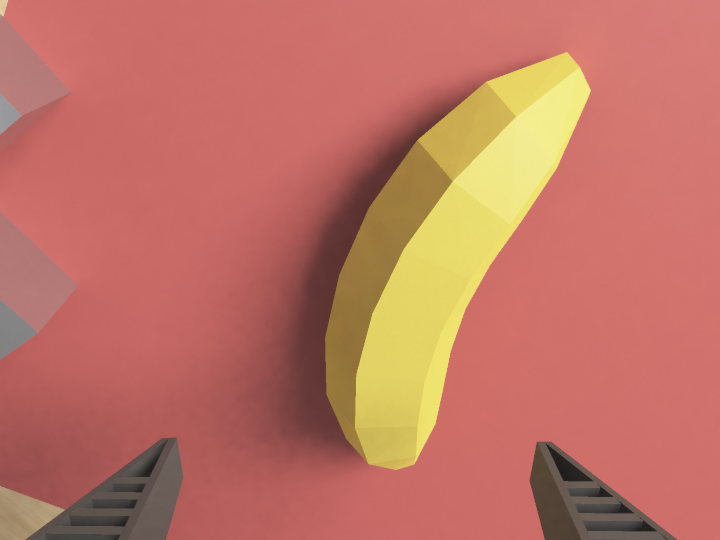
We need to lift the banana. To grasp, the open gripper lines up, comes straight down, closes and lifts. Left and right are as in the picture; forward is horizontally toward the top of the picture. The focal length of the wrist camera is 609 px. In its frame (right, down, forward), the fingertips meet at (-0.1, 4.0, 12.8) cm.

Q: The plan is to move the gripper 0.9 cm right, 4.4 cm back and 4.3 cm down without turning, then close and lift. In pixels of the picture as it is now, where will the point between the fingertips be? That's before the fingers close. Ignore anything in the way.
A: (386, 461)

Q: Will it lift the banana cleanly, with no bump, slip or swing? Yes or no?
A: No
